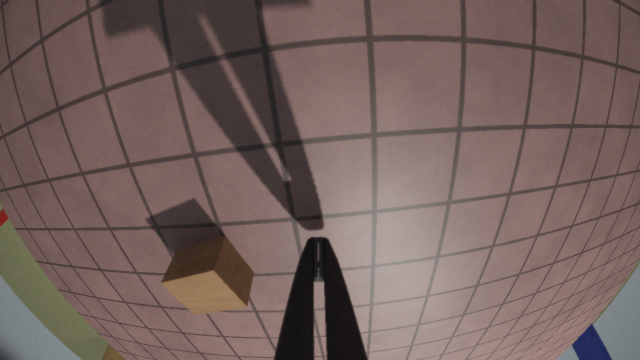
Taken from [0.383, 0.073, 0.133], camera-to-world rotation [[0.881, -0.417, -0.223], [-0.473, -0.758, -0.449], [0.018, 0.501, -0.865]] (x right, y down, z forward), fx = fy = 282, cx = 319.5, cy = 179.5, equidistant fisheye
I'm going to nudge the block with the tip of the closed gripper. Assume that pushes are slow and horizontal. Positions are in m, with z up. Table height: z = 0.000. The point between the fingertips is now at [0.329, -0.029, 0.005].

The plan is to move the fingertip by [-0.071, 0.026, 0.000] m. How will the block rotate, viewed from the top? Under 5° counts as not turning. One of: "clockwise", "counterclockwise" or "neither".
counterclockwise
